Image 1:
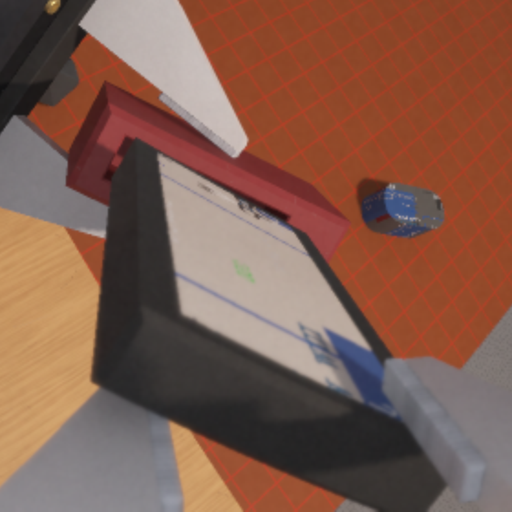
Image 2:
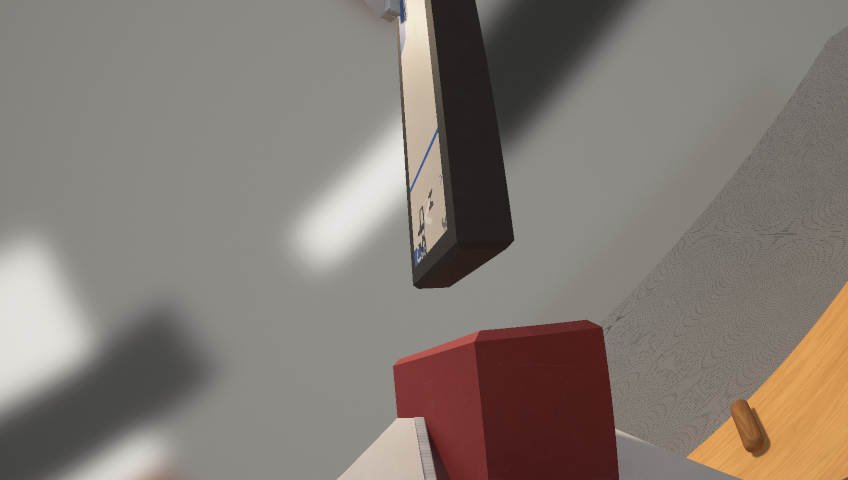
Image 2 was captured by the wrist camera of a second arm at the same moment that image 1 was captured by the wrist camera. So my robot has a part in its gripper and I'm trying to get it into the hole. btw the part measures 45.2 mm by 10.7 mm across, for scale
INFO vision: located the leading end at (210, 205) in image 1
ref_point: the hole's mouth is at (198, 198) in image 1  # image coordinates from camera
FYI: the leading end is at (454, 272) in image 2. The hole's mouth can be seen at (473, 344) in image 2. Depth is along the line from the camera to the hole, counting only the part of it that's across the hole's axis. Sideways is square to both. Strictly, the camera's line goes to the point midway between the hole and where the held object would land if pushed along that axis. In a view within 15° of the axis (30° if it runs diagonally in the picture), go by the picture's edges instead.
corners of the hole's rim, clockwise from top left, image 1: (125, 136), (288, 216), (266, 255), (103, 178)
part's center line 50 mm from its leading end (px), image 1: (237, 281)
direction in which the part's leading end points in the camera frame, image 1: [-0.05, -0.10, 0.99]
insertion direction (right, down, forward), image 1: [-0.10, -0.12, 0.99]
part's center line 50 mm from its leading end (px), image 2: (435, 81)
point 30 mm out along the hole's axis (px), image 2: (458, 215)
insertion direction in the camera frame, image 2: [0.09, 0.95, -0.30]
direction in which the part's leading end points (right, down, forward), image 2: [0.07, 0.97, -0.25]
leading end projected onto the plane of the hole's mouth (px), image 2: (462, 345)
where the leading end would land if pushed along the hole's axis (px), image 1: (201, 187)
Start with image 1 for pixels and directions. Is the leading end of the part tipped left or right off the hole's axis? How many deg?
right, 2.2°
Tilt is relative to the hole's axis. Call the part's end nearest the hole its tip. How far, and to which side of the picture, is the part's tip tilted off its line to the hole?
2.2° to the right
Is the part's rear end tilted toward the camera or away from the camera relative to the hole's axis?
toward
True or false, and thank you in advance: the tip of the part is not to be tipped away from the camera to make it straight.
True
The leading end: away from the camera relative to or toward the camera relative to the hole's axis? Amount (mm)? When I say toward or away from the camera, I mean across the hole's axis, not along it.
toward, 2.3 mm
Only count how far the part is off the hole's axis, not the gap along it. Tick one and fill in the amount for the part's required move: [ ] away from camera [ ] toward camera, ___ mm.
Away from camera, 2.3 mm
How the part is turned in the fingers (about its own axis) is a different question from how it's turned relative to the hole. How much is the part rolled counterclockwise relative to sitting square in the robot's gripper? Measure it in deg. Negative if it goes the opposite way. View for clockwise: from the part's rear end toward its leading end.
-30.0
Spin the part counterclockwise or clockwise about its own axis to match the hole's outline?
counterclockwise
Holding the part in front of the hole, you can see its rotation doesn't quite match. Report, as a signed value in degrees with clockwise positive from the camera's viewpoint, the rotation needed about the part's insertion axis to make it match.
-3.0 degrees
